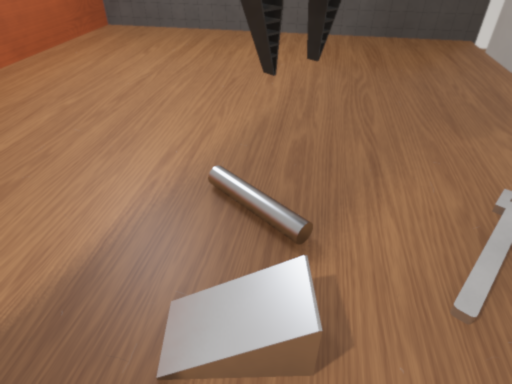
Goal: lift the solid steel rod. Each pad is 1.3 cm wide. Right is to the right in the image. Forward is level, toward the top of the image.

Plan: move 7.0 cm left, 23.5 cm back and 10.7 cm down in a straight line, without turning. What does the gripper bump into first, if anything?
The steel wedge
